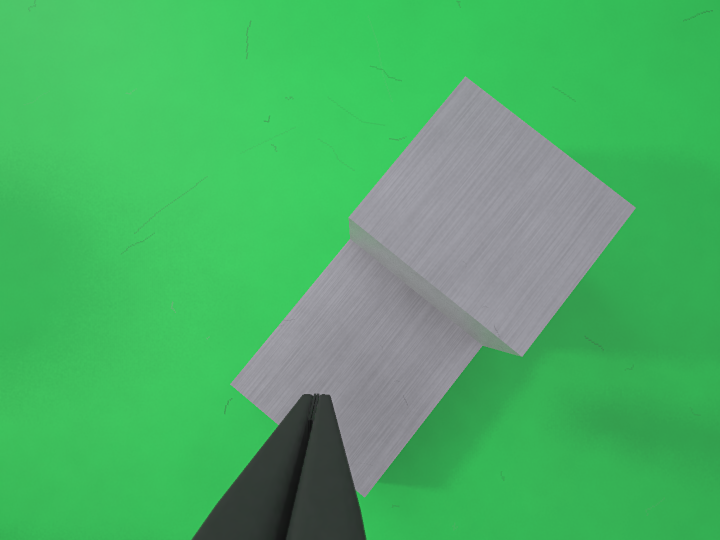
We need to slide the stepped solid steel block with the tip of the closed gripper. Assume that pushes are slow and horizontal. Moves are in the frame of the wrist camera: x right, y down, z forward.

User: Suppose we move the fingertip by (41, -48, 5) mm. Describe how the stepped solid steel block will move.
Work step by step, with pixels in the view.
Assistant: The push goes from (316, 416) to (465, 237).
In the view, it goes mostly up.
The center of mass is at (437, 267). Projected to the push's height, it's at (452, 258).
The push's line passes through the center of mass.
Pushing up, through the center of mass, slides it with almost no turn.
Answer: It slides along with almost no turn.
